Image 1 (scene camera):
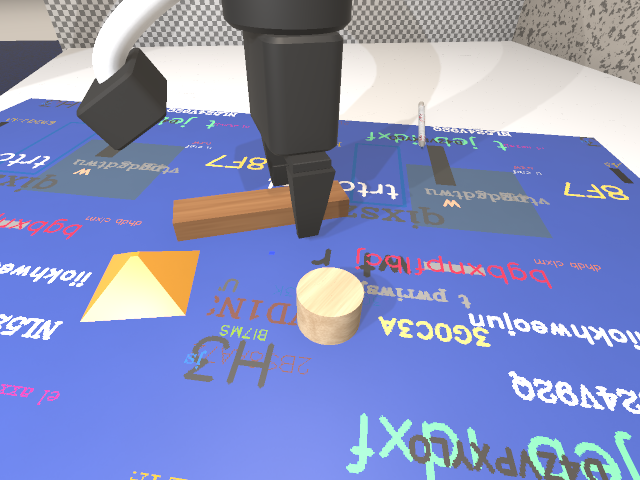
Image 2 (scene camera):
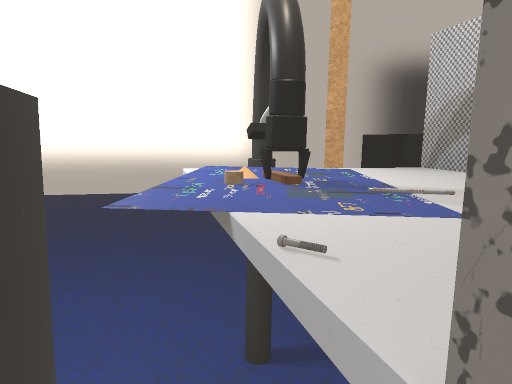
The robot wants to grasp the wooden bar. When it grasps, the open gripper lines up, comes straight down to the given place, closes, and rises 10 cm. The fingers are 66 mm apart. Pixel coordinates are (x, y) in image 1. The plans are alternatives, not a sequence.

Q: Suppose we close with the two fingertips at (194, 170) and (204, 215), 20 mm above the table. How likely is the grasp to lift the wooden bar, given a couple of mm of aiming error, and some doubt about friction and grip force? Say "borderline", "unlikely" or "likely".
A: unlikely

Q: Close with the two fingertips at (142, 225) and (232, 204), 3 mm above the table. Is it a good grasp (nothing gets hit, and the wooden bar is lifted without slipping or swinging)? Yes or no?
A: No

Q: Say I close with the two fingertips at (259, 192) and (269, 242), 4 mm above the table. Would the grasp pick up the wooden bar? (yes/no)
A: yes

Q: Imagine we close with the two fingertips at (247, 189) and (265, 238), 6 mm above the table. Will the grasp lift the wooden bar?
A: Yes.

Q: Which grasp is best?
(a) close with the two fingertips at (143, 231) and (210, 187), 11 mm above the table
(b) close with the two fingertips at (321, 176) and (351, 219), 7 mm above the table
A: (b)

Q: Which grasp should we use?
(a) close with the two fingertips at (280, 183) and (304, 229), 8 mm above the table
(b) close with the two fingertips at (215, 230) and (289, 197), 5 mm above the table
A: (a)

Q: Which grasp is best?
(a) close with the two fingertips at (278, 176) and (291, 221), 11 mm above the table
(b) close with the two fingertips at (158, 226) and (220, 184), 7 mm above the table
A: (a)

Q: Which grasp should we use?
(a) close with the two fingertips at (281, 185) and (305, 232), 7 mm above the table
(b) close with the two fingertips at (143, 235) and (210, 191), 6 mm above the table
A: (a)
